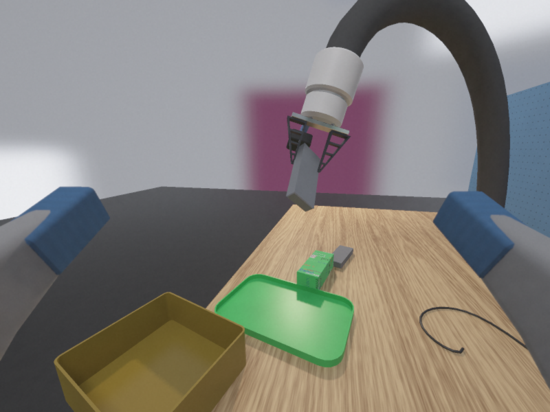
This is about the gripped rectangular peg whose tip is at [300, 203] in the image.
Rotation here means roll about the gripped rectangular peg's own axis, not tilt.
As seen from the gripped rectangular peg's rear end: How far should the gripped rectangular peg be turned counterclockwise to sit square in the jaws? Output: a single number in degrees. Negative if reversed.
-31
